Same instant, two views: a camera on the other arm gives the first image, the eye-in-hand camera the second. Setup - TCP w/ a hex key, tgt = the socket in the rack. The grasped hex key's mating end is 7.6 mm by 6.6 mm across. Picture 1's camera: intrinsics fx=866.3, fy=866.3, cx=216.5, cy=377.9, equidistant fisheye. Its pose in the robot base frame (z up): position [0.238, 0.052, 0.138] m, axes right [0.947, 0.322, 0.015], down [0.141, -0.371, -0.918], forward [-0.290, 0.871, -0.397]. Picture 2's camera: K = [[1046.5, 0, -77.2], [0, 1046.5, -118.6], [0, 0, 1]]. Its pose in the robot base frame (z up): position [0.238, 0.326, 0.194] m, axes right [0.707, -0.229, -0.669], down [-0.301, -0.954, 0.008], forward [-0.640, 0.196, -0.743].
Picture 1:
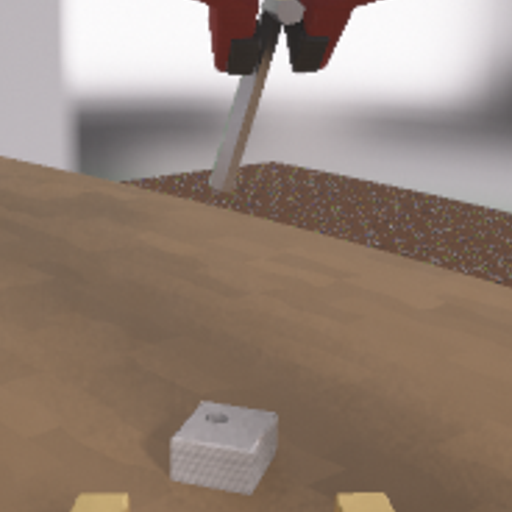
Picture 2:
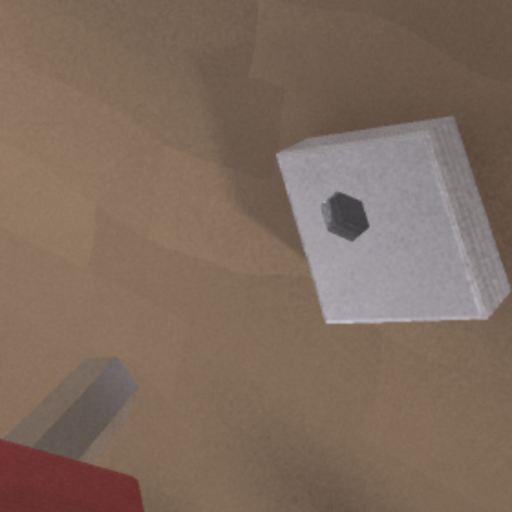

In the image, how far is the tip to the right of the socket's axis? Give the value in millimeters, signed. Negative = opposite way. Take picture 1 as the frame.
0

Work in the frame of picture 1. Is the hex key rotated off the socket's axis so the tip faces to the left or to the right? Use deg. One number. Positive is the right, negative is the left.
-15

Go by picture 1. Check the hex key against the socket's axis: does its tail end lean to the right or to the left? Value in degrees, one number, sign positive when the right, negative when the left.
15

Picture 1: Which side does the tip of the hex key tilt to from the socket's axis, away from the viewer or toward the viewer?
away

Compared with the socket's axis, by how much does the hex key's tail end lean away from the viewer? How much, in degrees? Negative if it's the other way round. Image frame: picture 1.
-4

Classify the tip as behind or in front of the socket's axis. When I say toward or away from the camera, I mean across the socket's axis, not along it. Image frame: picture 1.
in front

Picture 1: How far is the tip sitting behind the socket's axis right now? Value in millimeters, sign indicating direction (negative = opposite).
-1
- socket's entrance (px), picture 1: (217, 418)
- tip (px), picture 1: (219, 188)
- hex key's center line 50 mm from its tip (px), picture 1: (269, 25)
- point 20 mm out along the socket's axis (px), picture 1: (218, 361)
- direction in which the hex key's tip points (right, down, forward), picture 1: [-0.28, 0.85, 0.45]
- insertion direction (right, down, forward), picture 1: [-0.01, 0.92, 0.40]
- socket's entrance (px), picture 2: (344, 216)
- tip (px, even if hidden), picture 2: (107, 386)
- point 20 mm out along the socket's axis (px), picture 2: (296, 248)
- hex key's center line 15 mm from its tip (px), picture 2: (64, 435)
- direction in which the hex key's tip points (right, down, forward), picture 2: [0.46, 0.09, 0.89]
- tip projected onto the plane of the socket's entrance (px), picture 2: (346, 223)
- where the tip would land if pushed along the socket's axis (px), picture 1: (215, 419)

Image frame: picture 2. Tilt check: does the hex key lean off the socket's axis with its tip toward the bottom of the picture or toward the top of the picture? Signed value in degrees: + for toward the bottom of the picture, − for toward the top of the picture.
6

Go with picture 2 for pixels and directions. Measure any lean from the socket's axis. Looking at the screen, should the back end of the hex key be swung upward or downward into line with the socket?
downward
